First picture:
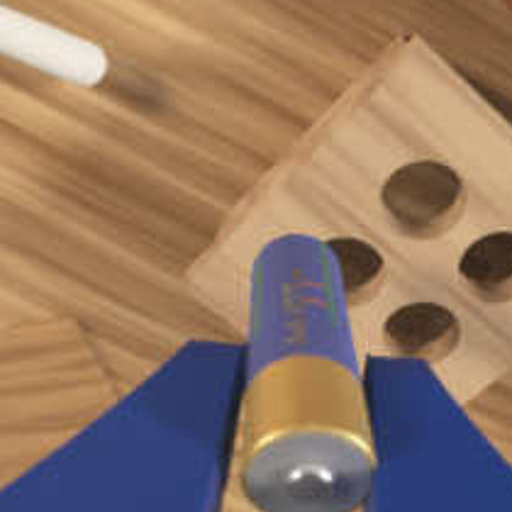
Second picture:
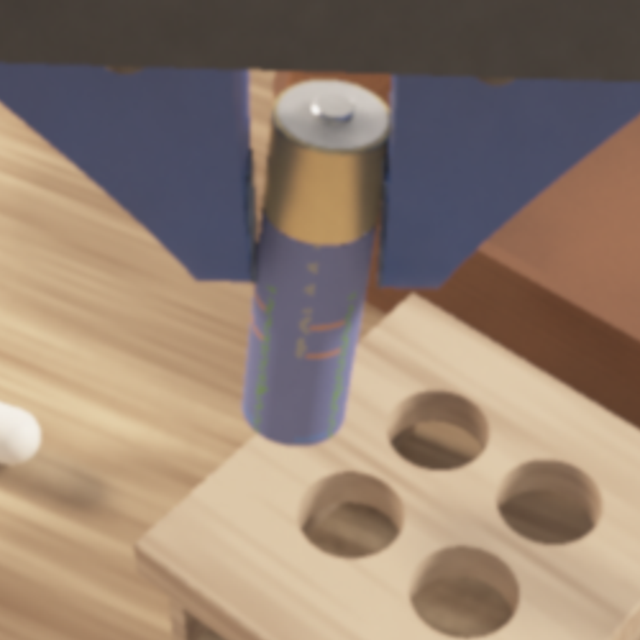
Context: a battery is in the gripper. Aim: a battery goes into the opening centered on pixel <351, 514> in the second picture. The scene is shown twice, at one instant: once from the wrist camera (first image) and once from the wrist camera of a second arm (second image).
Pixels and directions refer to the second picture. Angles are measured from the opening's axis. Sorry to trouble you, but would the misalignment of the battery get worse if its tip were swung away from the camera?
No

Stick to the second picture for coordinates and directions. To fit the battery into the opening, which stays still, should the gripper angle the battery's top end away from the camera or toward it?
Angle the top end 5 degrees toward the camera.

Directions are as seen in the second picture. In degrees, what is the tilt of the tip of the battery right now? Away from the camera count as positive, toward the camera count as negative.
-5°

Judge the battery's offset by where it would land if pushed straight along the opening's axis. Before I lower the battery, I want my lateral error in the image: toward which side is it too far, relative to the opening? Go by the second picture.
The left.

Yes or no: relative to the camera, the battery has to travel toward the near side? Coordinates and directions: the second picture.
Yes

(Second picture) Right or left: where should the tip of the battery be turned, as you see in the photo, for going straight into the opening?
right
